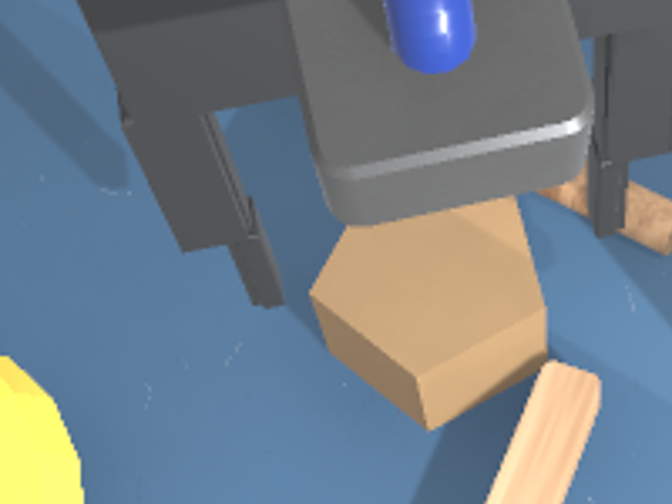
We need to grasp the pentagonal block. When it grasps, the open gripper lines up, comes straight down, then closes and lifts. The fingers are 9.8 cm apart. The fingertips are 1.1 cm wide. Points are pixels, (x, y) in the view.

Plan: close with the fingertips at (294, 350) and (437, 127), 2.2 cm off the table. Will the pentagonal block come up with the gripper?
Yes
